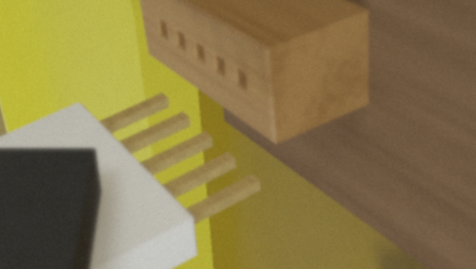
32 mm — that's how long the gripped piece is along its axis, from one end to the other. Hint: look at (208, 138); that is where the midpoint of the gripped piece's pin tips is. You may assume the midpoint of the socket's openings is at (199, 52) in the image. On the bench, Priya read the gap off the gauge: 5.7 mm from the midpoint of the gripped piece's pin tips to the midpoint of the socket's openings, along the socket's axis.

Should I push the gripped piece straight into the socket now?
No. Tilt the gripped piece's tail end 3 deg up in the image, pivoting on its leading end. Roll it 9 deg counterclockwise, as seen from its tail end. Shift the gripped piece 10.7 mm up in the image and 5.7 mm away from the camera. Then slide it straight in.
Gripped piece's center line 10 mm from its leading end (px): (141, 171)
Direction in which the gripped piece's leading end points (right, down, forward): [0.82, -0.44, 0.37]
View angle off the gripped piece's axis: 66 deg
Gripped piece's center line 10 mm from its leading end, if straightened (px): (139, 167)
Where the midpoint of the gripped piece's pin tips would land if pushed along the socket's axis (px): (246, 122)
